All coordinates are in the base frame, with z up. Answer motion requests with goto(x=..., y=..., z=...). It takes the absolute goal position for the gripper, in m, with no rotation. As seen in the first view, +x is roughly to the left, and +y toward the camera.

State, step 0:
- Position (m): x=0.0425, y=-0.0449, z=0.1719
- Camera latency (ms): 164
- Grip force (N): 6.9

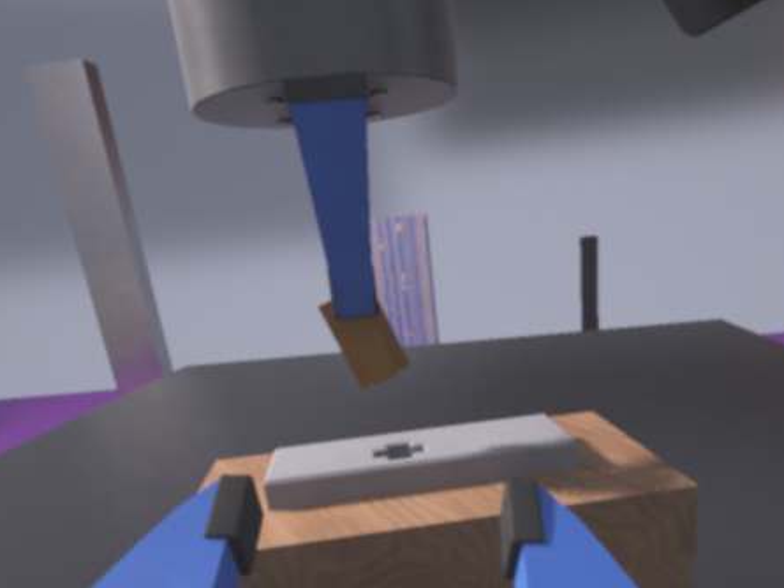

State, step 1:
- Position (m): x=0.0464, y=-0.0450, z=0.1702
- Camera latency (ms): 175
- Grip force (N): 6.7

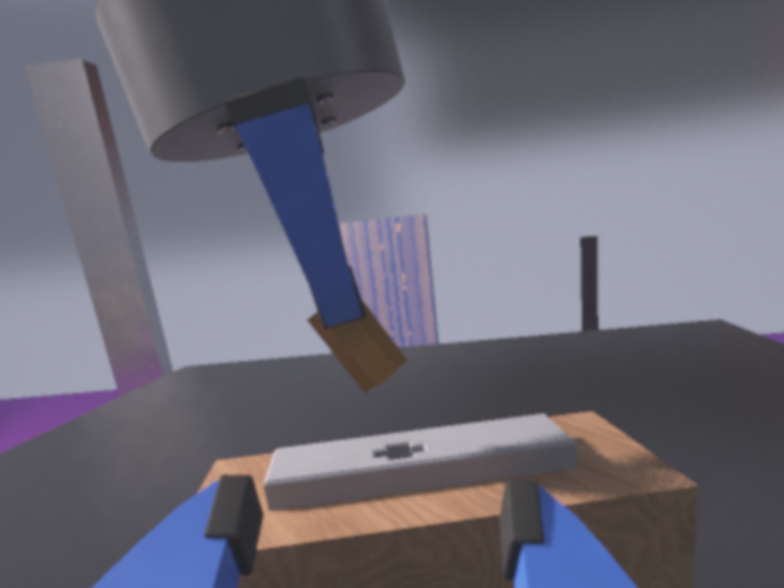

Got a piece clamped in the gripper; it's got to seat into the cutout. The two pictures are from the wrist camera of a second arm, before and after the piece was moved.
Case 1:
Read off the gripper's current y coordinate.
-0.0450 m

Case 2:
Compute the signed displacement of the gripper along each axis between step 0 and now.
x=0.0039, y=-0.0001, z=-0.0017

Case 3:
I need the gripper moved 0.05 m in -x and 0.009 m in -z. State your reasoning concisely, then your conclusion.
Now at x=0.0464, y=-0.0450, z=0.1702
Move by x=-0.0500, y=0.0000, z=-0.0090
x: 0.0464 - 0.0500 = -0.0036
y: -0.0450 + 0.0000 = -0.0450
z: 0.1702 - 0.0090 = 0.1612
So: goto(x=-0.0036, y=-0.0450, z=0.1612)
